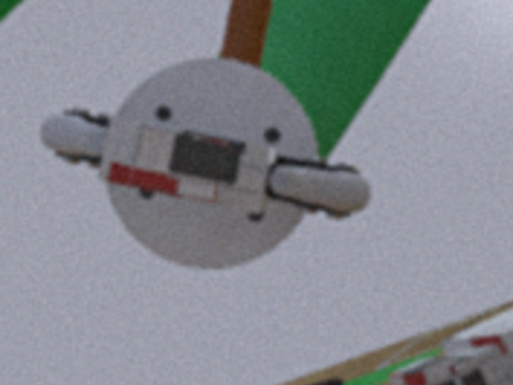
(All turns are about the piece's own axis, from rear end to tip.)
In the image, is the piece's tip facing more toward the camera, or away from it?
toward
